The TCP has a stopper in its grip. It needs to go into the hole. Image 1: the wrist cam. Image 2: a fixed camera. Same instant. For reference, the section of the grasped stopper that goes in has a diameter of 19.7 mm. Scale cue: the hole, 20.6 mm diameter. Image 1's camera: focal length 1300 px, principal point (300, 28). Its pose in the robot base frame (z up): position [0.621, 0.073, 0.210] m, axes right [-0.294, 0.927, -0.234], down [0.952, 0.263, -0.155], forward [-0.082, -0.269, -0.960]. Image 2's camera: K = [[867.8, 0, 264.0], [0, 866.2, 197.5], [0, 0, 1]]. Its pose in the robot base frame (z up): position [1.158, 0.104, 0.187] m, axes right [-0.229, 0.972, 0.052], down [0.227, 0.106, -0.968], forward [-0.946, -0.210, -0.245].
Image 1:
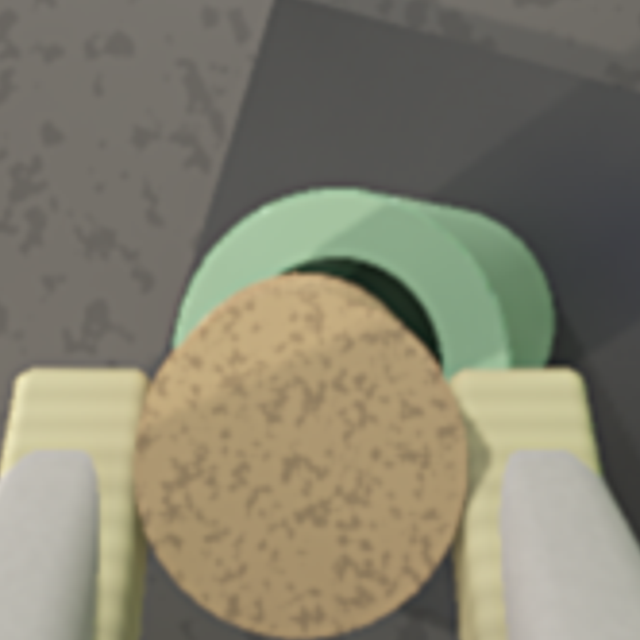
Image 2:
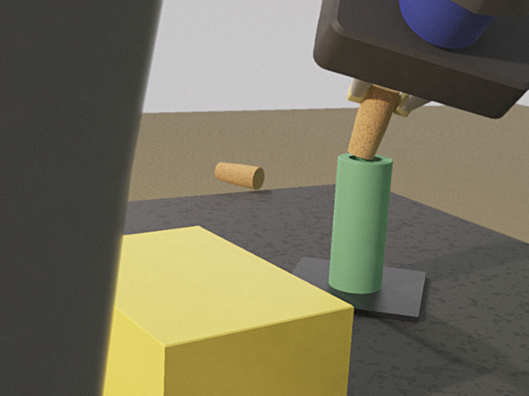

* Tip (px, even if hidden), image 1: (300, 361)
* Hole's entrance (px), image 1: (336, 364)
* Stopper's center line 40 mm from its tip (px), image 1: (300, 451)
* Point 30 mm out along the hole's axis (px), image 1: (252, 402)
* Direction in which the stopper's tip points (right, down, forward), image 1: [0.00, 0.11, 0.99]
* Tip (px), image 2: (360, 154)
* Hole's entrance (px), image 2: (365, 158)
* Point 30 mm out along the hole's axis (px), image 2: (369, 109)
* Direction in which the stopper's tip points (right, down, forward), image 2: [-0.29, 0.92, 0.27]
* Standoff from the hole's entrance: 2.0 mm
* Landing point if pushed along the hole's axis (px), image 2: (360, 158)
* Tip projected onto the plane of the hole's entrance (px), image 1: (305, 359)
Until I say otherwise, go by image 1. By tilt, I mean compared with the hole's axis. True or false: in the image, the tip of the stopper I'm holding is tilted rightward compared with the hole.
False
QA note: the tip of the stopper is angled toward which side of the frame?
Left
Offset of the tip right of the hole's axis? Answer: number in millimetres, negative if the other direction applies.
-3.1
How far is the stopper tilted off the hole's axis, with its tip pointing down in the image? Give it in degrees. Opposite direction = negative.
-3
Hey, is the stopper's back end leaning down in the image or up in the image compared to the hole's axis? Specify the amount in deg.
Down, 3°
